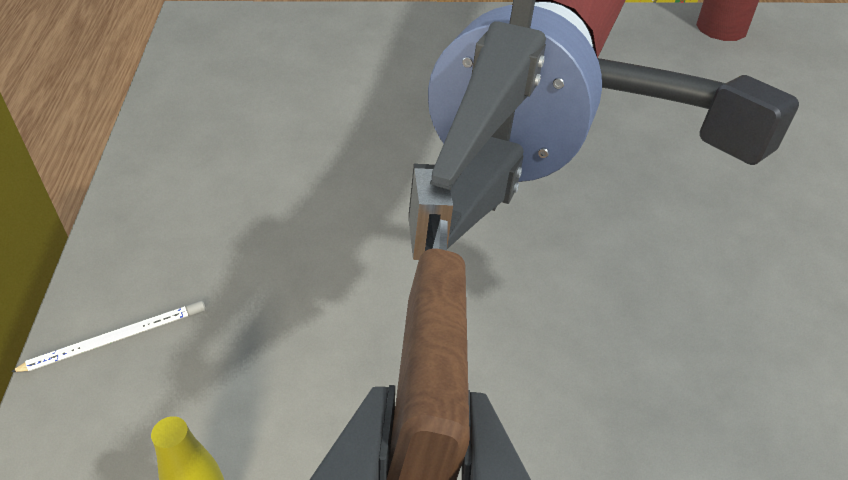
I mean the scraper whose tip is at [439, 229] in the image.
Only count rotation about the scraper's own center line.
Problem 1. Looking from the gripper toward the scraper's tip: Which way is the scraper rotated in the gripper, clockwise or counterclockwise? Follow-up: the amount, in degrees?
clockwise, 11°
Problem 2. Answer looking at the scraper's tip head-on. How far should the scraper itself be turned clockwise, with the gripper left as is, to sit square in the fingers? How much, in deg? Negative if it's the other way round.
11
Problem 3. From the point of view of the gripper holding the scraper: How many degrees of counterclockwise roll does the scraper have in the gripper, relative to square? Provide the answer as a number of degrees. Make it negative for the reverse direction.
-11
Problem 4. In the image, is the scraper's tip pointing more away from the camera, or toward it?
away
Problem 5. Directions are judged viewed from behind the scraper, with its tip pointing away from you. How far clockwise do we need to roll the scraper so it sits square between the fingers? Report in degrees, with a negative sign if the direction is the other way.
-11
